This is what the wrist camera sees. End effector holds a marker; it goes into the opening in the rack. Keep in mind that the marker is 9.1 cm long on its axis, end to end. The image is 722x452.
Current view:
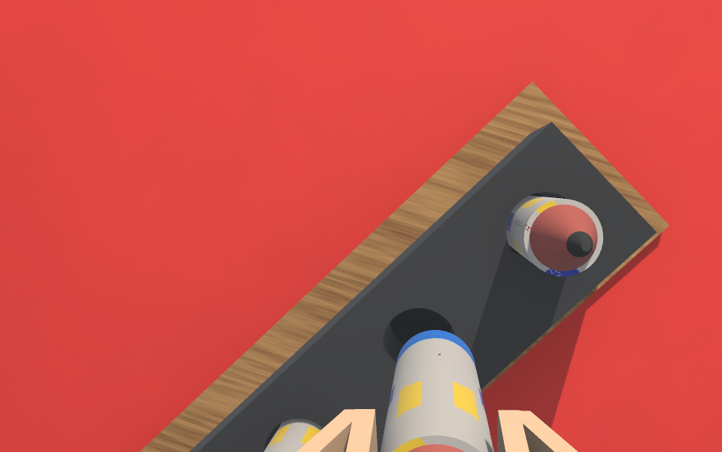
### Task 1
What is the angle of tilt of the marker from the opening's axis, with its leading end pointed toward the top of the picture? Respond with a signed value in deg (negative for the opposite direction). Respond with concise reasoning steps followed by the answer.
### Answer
Leading end at (435, 367)
30 mm back along its center line: (436, 411)
If it were straight, that would be at (436, 407)
The difference has a component of 3.9 px toward the bottom of the picture
At about 5.44 px/mm, that's 3.9 / 5.44 = 0.7 mm
Its back end leans asin(0.7 / 30) = 1° that way, so its leading end points toward the top of the picture
So: 1
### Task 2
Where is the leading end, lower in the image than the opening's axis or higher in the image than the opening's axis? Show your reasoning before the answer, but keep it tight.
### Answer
Leading end at (435, 367), opening at (419, 345)
Gap along the axis ≈ 32.7 mm
Pushed straight in, it lands at (434, 337)
Its miss has a component of 7.9 px toward the top of the picture
Scale that way ≈ 3.74 px/mm
Offset = 7.9 / 3.74 = 2.1 mm
So: higher
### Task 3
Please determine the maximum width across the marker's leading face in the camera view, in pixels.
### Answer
70 px
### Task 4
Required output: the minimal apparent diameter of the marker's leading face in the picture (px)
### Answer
67 px
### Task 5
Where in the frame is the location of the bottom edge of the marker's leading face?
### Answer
(435, 401)
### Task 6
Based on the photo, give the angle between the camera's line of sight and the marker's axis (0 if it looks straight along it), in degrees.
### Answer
15°
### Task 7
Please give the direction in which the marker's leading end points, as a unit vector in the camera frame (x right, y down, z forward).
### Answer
[0.09, -0.08, 0.99]
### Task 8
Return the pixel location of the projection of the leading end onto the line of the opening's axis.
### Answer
(416, 376)
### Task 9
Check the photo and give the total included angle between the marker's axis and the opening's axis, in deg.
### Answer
1°
